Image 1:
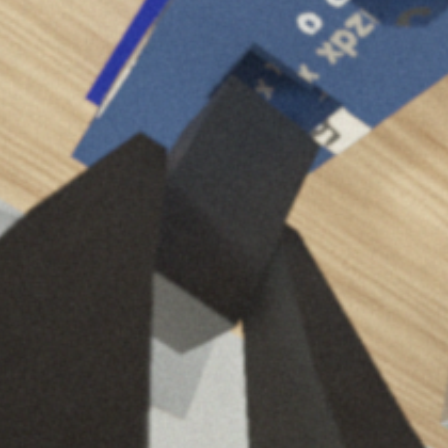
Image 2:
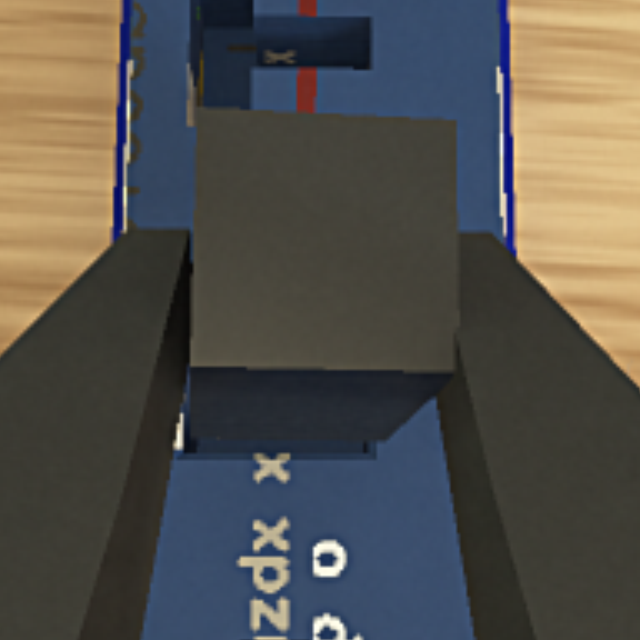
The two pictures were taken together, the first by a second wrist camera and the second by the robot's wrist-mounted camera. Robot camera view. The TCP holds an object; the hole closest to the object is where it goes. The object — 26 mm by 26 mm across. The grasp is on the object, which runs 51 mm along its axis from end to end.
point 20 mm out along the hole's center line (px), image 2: [272, 329]
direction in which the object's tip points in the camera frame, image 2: [-0.15, 0.21, 0.97]
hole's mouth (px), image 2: [277, 361]
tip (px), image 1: [250, 135]
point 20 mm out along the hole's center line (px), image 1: [246, 164]
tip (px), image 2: [289, 343]
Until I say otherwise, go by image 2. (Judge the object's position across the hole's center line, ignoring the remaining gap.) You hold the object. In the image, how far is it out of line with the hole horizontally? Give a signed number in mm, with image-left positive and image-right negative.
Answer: -2.0 mm
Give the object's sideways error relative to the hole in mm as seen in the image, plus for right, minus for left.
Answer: +2.0 mm
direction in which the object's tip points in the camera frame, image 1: [0.37, -0.75, 0.55]
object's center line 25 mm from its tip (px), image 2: [305, 300]
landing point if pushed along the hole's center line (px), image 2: [291, 362]
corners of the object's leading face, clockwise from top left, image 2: [194, 247], [384, 253], [385, 441], [189, 438]
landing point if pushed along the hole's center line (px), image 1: [265, 99]
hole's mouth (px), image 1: [271, 104]
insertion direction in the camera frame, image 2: [-0.06, 0.23, 0.97]
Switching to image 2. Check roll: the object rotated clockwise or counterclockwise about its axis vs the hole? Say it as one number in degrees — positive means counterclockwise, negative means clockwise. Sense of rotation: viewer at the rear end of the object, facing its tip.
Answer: 0
